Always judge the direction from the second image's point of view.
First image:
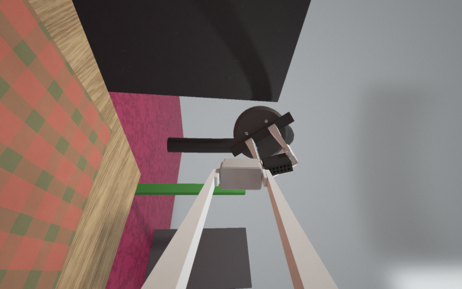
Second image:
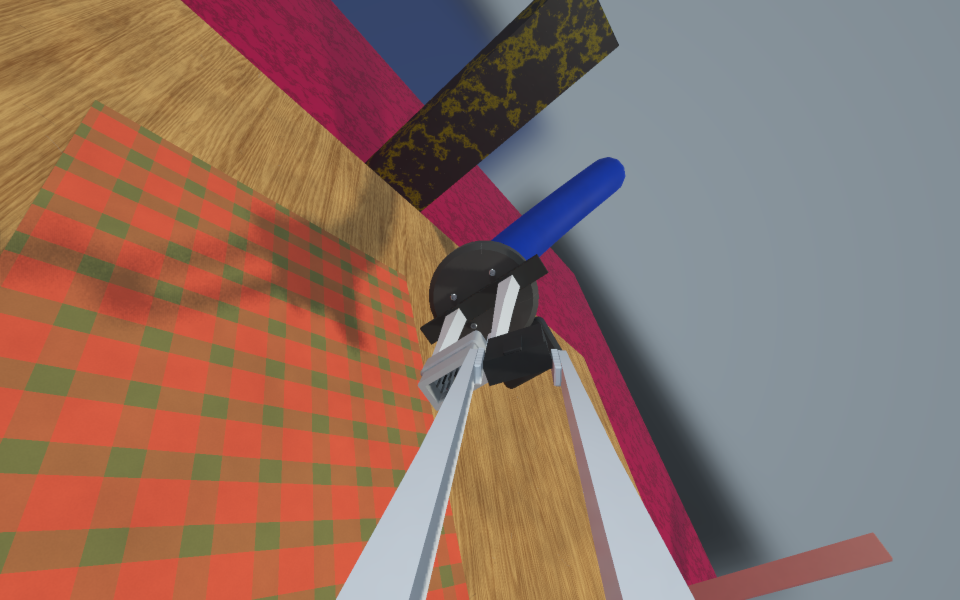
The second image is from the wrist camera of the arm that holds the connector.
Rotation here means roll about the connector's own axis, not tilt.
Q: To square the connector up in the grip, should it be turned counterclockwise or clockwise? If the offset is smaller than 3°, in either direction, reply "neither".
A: clockwise
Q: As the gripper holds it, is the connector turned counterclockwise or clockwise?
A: counterclockwise
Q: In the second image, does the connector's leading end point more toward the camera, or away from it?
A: away
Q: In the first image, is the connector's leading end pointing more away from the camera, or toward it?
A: toward
